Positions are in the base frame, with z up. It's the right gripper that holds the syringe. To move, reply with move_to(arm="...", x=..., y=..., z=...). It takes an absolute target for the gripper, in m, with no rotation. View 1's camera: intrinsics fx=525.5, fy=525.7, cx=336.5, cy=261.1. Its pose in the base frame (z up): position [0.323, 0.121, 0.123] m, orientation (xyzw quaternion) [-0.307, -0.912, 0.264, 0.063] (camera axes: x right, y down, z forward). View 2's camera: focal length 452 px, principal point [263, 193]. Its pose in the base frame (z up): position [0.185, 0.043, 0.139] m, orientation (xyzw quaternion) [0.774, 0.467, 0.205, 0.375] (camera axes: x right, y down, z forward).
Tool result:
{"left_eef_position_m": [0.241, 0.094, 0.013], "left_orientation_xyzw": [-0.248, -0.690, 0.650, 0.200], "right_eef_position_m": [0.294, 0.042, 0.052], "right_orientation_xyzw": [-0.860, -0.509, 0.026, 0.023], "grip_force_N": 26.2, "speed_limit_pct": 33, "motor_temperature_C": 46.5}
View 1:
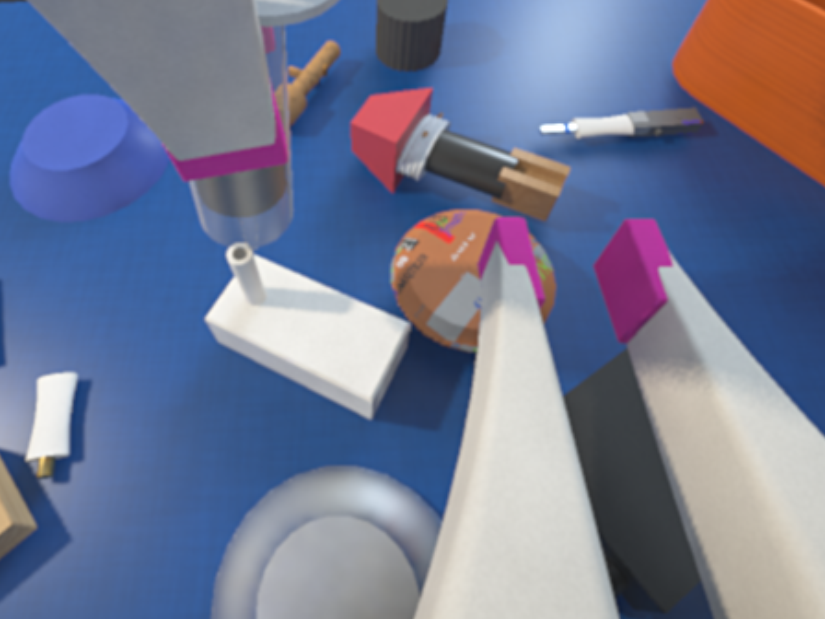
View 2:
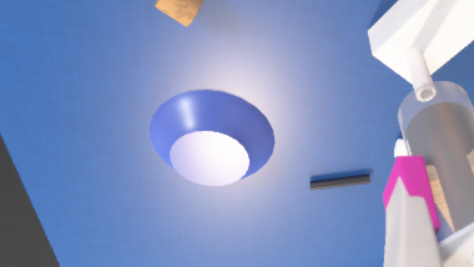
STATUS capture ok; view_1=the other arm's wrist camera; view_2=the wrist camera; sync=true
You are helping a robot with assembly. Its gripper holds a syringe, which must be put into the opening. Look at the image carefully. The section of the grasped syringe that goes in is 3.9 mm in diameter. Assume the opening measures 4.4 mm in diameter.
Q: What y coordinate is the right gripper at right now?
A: 0.042
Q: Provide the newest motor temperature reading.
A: 46.5 C
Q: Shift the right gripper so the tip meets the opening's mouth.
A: move_to(arm="right", x=0.298, y=0.042, z=0.052)
